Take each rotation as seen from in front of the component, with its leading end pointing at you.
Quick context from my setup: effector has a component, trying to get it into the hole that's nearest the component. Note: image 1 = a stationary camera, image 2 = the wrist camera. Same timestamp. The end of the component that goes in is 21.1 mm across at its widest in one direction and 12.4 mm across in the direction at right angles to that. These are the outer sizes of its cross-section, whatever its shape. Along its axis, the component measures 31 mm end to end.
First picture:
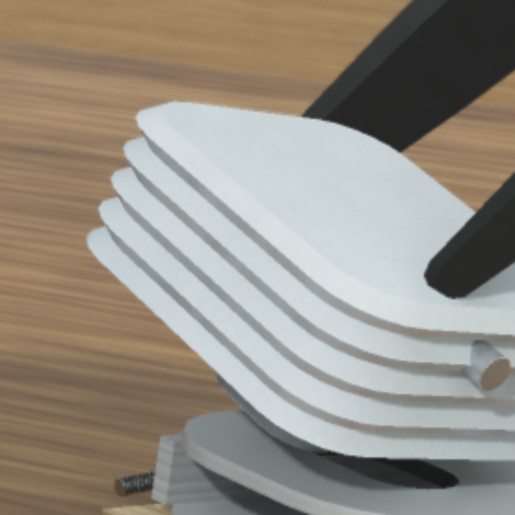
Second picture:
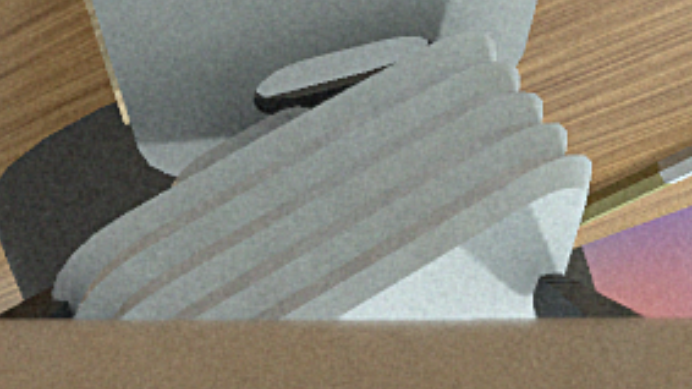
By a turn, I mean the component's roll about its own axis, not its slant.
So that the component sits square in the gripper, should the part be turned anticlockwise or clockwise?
anticlockwise
